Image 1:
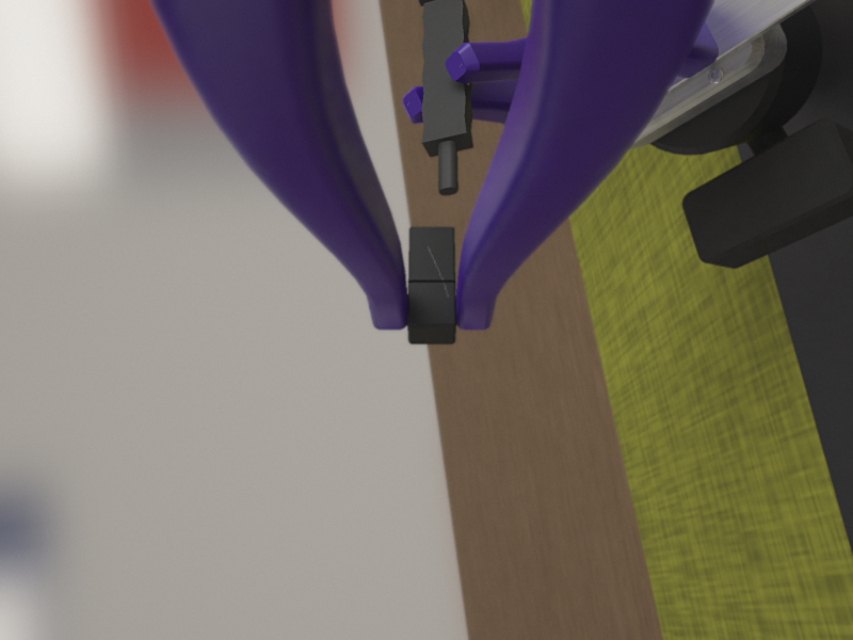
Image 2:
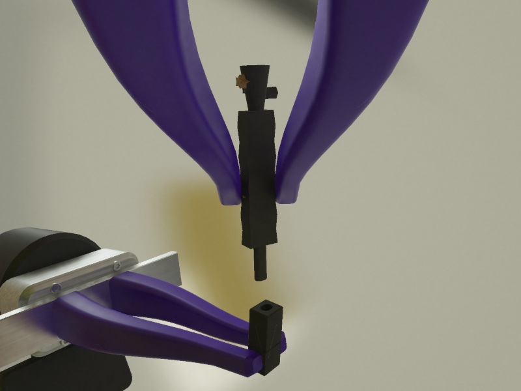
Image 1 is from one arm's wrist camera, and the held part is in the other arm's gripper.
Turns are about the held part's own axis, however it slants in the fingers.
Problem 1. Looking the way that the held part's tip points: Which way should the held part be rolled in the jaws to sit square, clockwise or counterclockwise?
clockwise

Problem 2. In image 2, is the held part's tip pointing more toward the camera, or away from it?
away

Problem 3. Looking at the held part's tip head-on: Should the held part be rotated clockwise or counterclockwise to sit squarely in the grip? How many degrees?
counterclockwise, 32°
